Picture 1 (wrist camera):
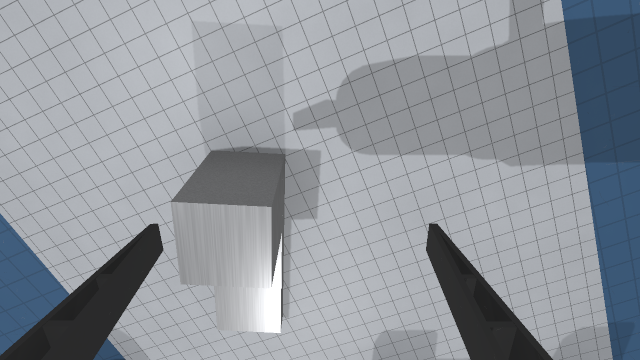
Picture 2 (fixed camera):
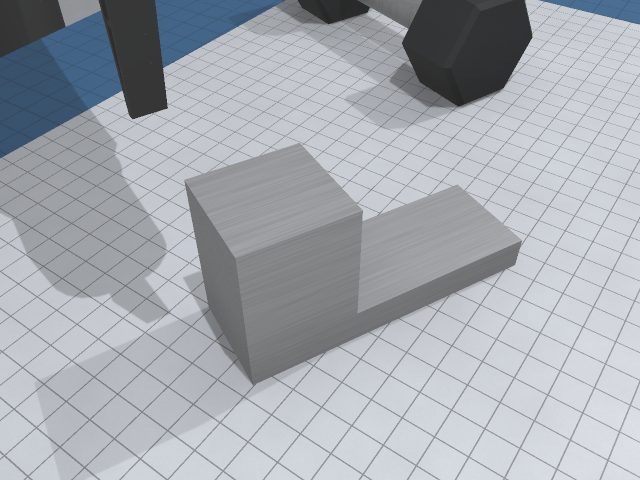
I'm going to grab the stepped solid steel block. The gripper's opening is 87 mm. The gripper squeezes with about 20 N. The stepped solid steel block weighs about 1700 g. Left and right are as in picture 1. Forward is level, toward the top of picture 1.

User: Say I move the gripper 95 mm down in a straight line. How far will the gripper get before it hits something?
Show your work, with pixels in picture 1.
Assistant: Path of the gripper's tip: (293, 237) to (306, 143)
Height above the table: 120 mm to 25 mm
Nothing is in the way.
Answer: All the way
